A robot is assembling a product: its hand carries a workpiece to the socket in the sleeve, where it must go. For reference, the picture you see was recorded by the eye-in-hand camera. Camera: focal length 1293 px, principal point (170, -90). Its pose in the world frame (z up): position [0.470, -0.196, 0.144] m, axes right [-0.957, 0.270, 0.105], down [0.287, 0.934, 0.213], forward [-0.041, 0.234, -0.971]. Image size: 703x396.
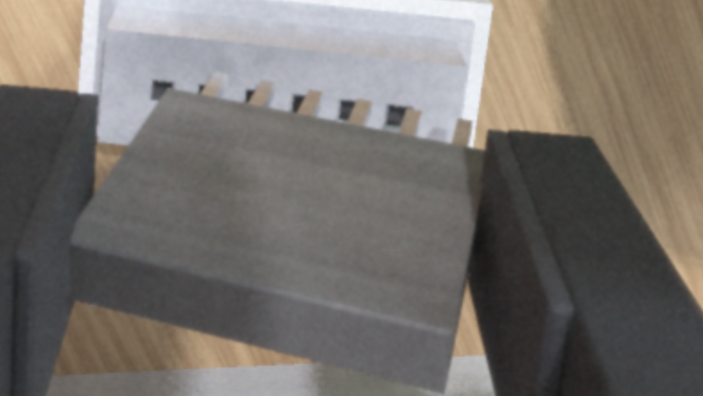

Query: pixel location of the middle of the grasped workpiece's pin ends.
(339, 101)
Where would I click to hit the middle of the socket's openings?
(279, 104)
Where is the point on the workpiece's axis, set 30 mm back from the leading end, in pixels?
(264, 277)
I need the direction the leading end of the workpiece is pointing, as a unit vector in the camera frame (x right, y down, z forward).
[0.32, -0.35, 0.88]
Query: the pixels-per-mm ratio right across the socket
9.4
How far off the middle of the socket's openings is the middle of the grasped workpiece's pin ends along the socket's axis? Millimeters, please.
4.7 mm
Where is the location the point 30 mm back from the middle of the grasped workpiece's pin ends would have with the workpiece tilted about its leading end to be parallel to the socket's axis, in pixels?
(357, 230)
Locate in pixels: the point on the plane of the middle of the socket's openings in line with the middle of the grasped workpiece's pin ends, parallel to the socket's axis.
(337, 86)
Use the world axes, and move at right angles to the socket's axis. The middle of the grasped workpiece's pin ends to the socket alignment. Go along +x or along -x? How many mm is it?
+x, 6.4 mm
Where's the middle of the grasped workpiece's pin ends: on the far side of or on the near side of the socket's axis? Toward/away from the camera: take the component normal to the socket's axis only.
near side
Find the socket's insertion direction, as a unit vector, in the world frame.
[-0.17, 0.07, -0.98]
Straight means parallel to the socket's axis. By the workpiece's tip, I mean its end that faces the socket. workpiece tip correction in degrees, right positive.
-15
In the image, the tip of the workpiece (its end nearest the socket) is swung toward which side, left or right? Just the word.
right
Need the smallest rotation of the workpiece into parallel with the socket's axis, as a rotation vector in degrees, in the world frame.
[5, -16, -2]
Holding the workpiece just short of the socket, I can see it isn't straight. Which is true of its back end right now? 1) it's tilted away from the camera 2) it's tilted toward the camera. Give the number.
1
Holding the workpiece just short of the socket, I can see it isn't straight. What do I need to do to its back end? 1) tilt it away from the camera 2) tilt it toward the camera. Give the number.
2
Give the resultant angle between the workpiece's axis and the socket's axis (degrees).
17°
